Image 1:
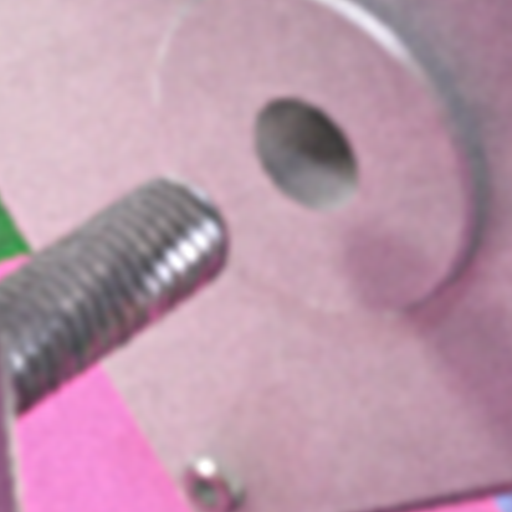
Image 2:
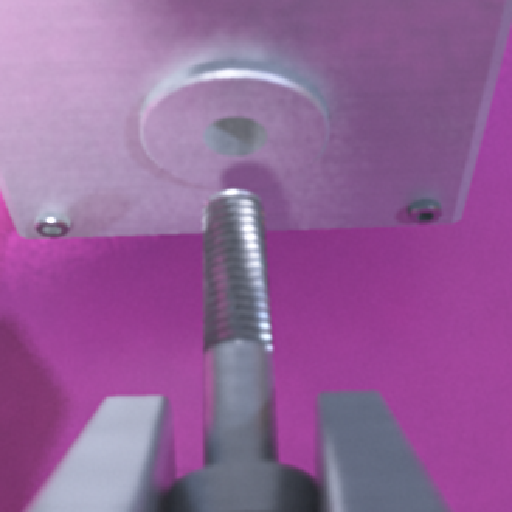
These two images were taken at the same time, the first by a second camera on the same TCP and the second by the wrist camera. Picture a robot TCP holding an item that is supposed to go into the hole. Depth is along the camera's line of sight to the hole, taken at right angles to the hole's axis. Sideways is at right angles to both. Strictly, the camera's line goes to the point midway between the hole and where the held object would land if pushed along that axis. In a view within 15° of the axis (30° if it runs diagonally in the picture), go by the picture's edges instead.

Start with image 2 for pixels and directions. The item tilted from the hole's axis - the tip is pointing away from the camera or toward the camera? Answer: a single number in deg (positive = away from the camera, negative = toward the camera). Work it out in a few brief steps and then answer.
If it were straight, the item would be seen about 56° from end-on
It's seen about 53° from end-on
Its rear end leans 56 - 53 = 3° toward the camera, so its tip points away from the camera
Final answer: 3

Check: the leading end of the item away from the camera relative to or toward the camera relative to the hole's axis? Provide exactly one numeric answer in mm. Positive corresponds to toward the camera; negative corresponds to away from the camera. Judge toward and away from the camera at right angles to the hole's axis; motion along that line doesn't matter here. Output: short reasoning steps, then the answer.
Image 2: tip at (233, 207), hole at (235, 137)
Image 1: tip at (185, 227), hole at (305, 154)
Let g be the gap along the axis, d the offset away from image 2's camera, and s the offset to the right in image 2
s ≈ -0.2 mm
In image 2 it looks 6.7 mm out along the axis: 0.79 g + 0.61 d = 6.7
In image 1 it looks -0.9 mm across the axis (down is positive): 0.96 d + 0.27 s = -0.9
Solving: g = 9.2 mm, d = -0.9 mm
Final answer: 0.9

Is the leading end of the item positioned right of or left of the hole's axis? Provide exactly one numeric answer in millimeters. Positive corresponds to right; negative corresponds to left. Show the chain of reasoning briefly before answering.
Tip at (233, 207), hole at (235, 137)
Gap along the axis ≈ 9.2 mm
Pushed straight in, it lands at (233, 131)
Its miss has a component of 2.0 px left
Scale that way ≈ 9.78 px/mm
Offset = 2.0 / 9.78 = 0.2 mm
Final answer: -0.2

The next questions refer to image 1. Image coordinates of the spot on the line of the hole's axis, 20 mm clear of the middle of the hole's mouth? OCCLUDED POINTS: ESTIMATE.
(55, 357)

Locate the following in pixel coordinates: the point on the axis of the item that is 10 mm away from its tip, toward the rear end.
(51, 319)

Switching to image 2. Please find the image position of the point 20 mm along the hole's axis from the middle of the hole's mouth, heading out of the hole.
(236, 315)

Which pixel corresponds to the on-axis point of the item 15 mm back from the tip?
(237, 350)

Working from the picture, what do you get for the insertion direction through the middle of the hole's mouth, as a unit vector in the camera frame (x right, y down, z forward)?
[-0.05, -0.75, 0.66]

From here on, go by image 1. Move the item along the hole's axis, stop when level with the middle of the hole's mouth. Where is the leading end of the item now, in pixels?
(294, 140)

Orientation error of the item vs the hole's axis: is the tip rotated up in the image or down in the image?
down

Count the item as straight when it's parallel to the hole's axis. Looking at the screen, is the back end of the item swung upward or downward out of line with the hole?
upward
